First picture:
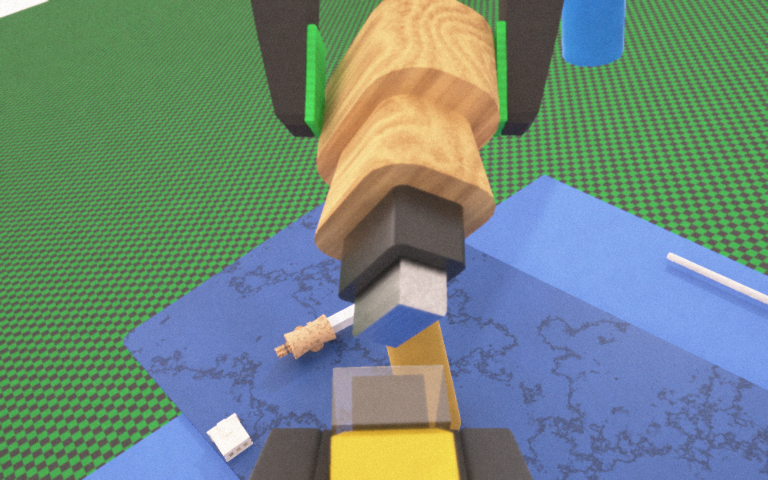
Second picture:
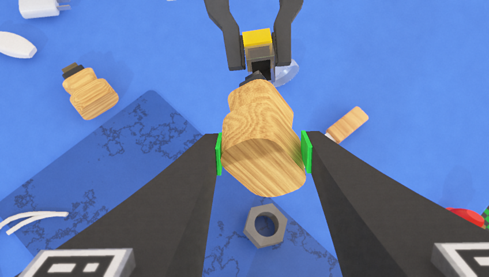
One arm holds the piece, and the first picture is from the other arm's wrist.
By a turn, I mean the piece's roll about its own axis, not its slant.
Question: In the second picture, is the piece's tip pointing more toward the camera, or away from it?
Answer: Away
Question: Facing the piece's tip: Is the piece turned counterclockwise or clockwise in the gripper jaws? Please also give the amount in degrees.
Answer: 32 degrees clockwise
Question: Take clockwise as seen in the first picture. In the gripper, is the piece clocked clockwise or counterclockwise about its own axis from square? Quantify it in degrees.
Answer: 32 degrees clockwise
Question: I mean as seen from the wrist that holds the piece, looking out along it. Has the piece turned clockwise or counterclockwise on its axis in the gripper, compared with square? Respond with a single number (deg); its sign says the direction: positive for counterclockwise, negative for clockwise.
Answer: 32
